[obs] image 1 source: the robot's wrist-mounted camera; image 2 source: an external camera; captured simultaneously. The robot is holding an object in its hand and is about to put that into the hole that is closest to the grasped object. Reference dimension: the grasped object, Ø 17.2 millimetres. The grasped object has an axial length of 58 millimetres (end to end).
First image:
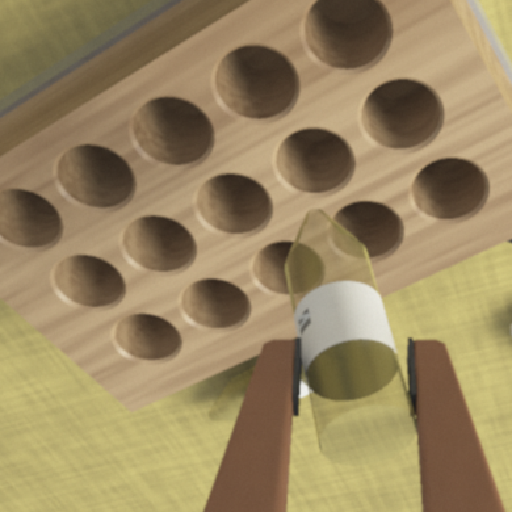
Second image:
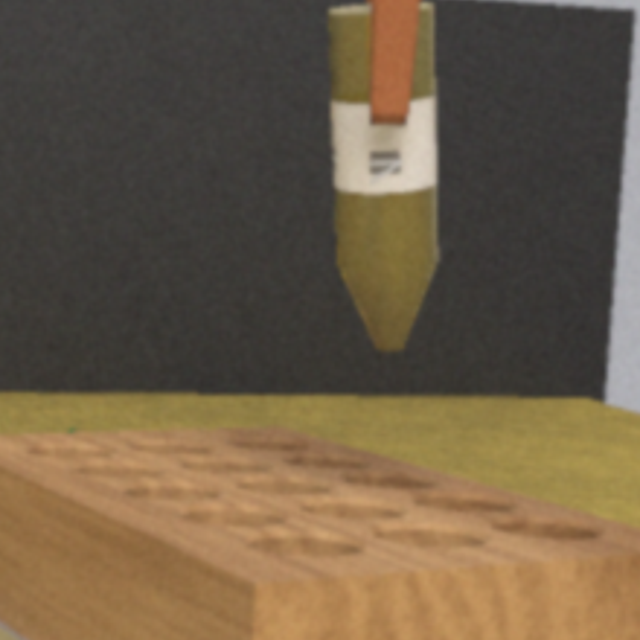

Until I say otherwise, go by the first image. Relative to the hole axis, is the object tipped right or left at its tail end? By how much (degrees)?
Right, 11°
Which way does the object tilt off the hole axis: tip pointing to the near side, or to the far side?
Near side
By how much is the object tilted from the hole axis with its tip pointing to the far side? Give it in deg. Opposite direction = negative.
-4
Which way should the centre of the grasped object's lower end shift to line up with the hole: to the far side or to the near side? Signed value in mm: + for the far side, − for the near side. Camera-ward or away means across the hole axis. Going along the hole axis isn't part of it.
5
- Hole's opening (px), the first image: [313, 163]
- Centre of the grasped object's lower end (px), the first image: [314, 216]
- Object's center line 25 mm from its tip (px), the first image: [334, 297]
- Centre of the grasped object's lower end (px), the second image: [389, 347]
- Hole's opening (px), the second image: [351, 508]
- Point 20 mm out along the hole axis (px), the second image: [357, 398]
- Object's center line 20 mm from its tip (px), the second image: [386, 236]
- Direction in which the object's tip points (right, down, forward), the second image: [0.07, 0.95, 0.32]
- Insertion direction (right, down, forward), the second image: [-0.04, 0.99, 0.14]
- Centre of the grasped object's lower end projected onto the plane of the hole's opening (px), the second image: [380, 511]
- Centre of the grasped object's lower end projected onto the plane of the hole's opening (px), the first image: [319, 145]
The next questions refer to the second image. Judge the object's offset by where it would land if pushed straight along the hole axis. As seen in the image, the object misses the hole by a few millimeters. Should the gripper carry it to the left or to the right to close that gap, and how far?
To the left, 5 mm
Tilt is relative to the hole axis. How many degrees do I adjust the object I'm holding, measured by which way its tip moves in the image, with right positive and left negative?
-5°
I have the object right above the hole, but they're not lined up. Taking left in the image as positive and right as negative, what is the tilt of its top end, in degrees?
5°
